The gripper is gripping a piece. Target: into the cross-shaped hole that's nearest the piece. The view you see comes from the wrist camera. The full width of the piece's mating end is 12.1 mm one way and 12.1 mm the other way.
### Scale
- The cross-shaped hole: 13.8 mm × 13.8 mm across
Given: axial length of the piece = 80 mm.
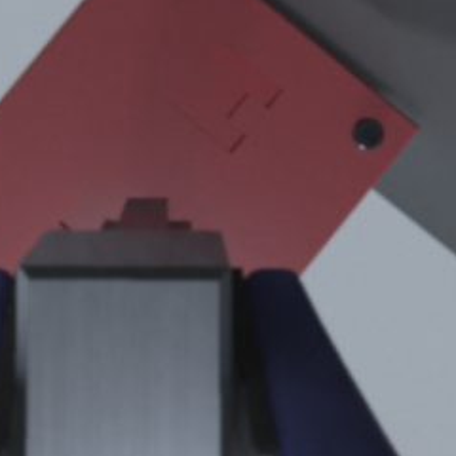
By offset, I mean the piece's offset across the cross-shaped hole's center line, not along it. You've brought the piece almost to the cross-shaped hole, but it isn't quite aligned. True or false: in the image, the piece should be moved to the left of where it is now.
True
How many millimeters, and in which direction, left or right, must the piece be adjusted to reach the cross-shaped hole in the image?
5.0 mm, left
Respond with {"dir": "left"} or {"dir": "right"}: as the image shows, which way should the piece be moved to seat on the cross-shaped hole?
{"dir": "left"}
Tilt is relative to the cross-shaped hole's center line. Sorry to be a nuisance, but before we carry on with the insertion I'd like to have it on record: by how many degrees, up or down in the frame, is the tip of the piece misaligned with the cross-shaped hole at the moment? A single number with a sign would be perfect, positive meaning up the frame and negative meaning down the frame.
-2°
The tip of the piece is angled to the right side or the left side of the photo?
It is angled to the right side.
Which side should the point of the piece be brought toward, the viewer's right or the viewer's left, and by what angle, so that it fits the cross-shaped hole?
The viewer's left, 2°
